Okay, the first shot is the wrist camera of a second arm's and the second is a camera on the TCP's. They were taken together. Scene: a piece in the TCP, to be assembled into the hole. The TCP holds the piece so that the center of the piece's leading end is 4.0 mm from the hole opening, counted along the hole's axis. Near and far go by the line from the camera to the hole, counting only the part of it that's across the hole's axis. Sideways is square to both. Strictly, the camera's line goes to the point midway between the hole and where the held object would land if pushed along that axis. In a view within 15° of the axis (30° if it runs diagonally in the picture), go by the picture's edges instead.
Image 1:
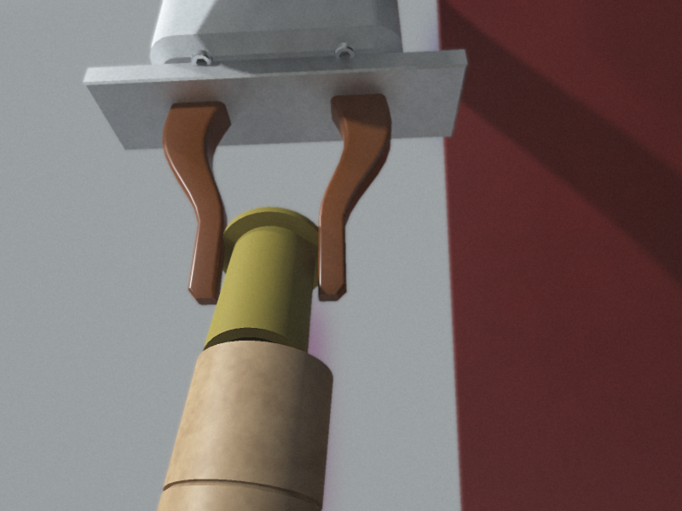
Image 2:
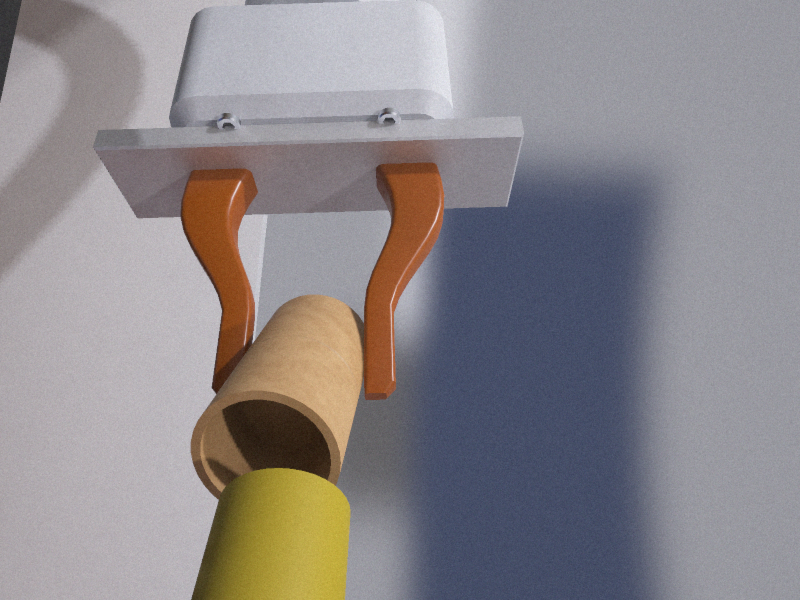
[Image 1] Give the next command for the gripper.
Swing the piece's back end 16° closer to the camera, pivoting on its tip. Move the piece 2.1 mm right and 6.3 mm closer to the camera. Then guide it straight in.
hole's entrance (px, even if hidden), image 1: [265, 373]
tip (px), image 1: [254, 365]
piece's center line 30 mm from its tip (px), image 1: [273, 261]
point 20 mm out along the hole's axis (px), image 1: [283, 272]
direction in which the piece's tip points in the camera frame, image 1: [-0.01, 0.60, -0.80]
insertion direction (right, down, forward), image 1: [-0.08, 0.79, -0.61]
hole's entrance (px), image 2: [265, 457]
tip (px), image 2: [285, 510]
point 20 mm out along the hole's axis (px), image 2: [216, 564]
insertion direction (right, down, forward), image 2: [0.07, -0.35, 0.93]
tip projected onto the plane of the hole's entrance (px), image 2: [291, 492]
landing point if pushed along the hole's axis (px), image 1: [250, 387]
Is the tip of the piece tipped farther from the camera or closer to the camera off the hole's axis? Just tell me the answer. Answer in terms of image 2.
closer
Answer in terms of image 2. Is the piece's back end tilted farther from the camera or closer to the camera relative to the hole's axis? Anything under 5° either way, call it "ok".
farther
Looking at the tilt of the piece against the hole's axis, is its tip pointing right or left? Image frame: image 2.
left
